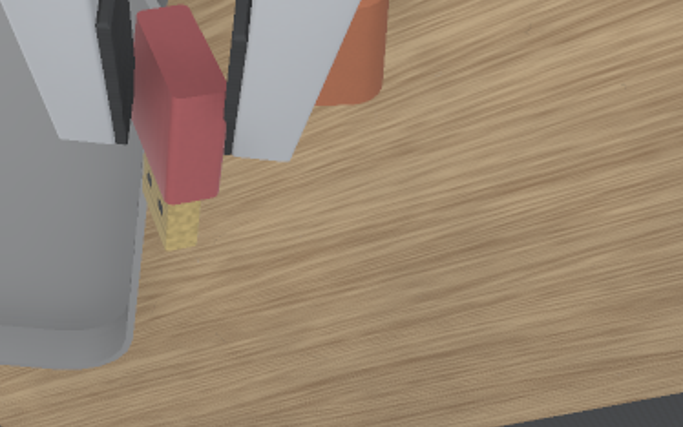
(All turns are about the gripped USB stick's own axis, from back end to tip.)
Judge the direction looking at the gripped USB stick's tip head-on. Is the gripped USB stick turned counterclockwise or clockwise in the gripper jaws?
clockwise
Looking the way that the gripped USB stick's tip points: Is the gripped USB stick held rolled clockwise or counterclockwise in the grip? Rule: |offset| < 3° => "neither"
counterclockwise
